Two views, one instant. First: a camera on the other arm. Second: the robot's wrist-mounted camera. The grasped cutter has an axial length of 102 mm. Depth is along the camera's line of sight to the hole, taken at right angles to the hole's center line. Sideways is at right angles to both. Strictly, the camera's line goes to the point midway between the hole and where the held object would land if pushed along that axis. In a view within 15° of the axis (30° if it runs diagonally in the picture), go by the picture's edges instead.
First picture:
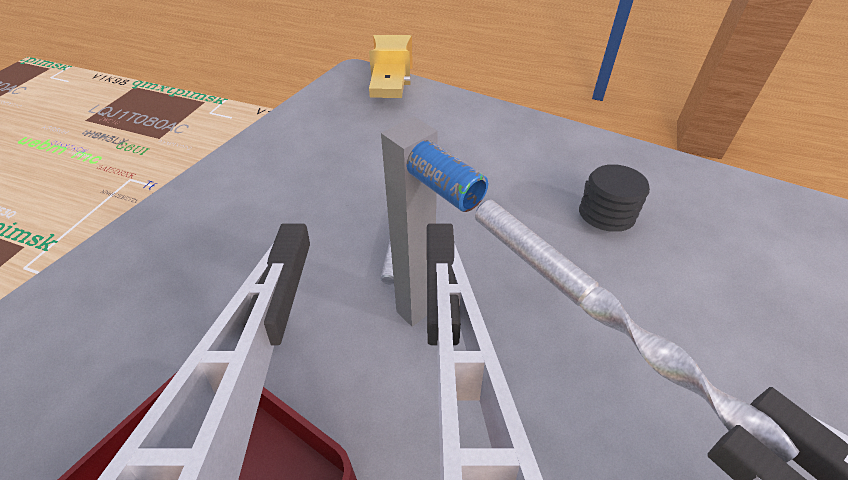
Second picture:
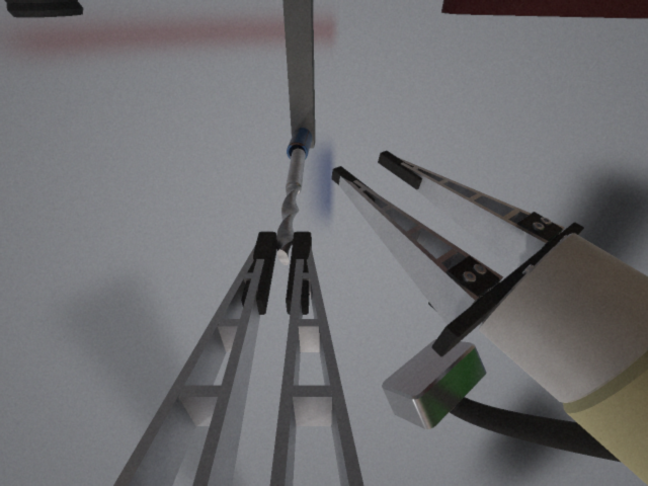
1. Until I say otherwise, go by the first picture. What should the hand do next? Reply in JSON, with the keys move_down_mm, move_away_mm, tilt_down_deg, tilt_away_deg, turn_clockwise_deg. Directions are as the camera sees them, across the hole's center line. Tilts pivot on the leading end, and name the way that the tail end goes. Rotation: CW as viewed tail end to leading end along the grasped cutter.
{"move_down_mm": -2.4, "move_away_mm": 0.1, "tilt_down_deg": -3, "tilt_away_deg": 3, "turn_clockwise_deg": 0}
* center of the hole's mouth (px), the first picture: [474, 194]
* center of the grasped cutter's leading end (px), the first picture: [483, 209]
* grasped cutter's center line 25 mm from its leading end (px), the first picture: [536, 252]
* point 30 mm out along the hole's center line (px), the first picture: [542, 241]
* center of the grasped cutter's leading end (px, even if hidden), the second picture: [298, 154]
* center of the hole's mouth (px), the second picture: [297, 152]
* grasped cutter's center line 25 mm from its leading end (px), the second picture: [296, 171]
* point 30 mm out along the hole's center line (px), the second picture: [290, 172]
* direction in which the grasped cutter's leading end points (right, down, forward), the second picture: [0.00, -0.63, 0.78]
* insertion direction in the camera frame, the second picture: [0.08, -0.63, 0.78]
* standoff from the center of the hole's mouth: 6.1 mm
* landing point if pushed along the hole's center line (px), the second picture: [299, 150]
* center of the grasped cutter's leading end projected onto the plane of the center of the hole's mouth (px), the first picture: [470, 200]

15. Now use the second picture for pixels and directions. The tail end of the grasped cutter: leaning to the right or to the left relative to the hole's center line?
right

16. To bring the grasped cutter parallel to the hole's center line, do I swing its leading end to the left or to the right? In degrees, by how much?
4 degrees right
